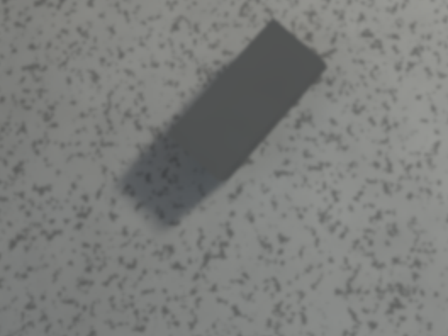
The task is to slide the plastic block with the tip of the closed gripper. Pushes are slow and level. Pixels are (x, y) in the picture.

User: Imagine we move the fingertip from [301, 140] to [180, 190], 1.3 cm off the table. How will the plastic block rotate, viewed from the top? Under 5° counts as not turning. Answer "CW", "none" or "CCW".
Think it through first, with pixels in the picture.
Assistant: In the picture, it goes mostly left.
The center of mass is at [250, 99].
The push's line passes below the center of mass.
Pushing left, below the center of mass, turns it clockwise.
Answer: CW
